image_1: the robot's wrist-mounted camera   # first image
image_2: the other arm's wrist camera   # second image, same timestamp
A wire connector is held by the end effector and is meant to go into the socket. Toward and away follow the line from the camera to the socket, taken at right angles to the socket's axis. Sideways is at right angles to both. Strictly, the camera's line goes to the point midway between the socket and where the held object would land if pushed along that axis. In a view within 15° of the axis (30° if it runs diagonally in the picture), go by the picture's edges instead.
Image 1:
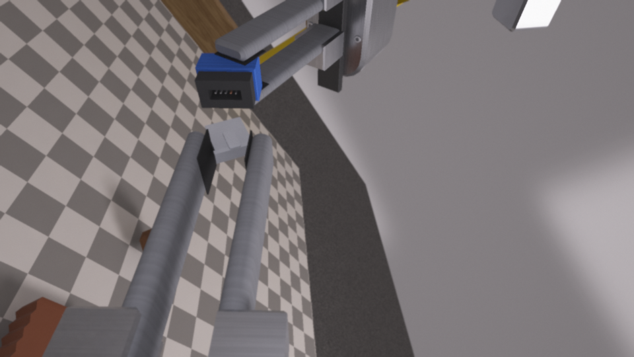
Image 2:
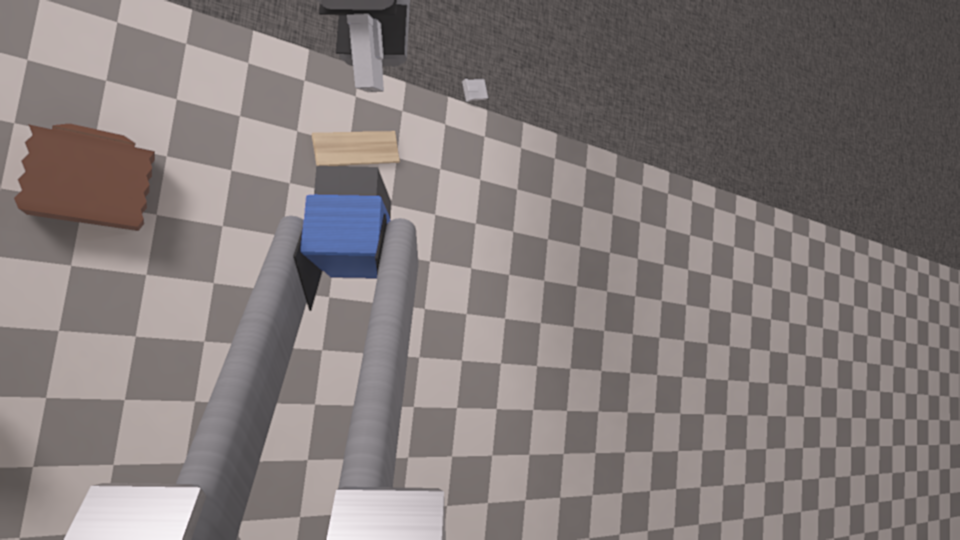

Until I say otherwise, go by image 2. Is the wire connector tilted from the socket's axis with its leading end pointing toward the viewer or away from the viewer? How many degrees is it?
25° away

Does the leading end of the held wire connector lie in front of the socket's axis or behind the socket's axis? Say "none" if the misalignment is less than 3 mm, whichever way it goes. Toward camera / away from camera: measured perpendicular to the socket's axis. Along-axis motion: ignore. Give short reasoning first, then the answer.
Image 2: leading end at (370, 90), socket at (357, 185)
Image 1: leading end at (223, 125), socket at (225, 95)
Let g be the gap along the axis, d the offset away from image 2's camera, and s the offset to the right in image 2
s ≈ 1.9 mm
In image 2 it looks 27.1 mm out along the axis: 0.93 g - 0.36 d = 27.1
In image 1 it looks 3.0 mm across the axis (right is positive): -0.81 d - 0.59 s = 3.0
Solving: g = 27.2 mm, d = -5.1 mm
So: In front

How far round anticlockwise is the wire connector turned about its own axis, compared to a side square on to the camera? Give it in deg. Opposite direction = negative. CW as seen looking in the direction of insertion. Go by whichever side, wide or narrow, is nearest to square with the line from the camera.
-11

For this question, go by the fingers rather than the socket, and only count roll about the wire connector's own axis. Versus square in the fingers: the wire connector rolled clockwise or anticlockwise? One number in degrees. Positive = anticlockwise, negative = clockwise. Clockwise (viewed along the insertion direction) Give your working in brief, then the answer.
Across its leading end, its midline runs from (361, 90) to (379, 89)
Square in the fingers, that would run from (361, 90) to (379, 90)
So it's rolled about 2° clockwise
So: -2

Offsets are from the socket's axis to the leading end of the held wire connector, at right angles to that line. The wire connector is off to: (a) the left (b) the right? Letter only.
b

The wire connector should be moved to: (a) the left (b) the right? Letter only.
a

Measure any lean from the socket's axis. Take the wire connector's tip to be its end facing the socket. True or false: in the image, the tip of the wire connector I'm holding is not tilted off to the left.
True

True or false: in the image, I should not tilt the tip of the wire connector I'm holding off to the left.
False

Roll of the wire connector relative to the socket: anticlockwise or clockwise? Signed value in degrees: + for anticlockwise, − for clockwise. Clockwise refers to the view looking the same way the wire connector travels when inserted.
-2

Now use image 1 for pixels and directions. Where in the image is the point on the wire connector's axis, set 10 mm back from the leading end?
(230, 140)

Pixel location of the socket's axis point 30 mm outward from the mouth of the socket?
(212, 134)

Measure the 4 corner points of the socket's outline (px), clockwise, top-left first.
(207, 89), (240, 90), (242, 100), (209, 99)

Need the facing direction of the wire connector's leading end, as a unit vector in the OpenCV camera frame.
[-0.44, -0.71, 0.56]

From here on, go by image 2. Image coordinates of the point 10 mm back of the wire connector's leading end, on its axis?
(367, 53)

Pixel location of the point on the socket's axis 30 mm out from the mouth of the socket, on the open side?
(363, 89)

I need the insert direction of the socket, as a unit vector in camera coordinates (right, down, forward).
[-0.02, 0.97, -0.22]

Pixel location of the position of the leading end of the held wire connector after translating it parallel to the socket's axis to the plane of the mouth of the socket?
(364, 179)

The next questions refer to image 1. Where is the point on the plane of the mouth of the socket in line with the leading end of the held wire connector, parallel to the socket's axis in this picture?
(233, 90)

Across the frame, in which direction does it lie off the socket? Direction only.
right
